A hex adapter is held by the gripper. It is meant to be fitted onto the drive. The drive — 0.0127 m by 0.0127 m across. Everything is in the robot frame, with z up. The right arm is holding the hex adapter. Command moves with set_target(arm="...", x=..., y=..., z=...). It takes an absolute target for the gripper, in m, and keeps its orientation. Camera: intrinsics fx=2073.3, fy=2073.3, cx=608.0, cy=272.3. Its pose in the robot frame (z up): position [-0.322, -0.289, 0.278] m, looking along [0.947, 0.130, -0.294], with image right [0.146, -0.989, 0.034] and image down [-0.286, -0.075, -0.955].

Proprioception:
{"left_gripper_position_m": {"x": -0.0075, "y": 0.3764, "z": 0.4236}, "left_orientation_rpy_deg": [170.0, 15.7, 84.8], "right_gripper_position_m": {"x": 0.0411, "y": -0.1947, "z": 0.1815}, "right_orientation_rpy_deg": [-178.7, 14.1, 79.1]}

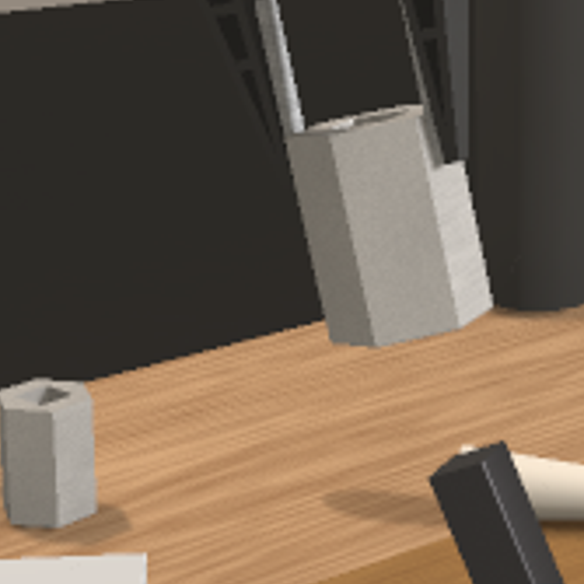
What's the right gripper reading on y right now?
-0.1947
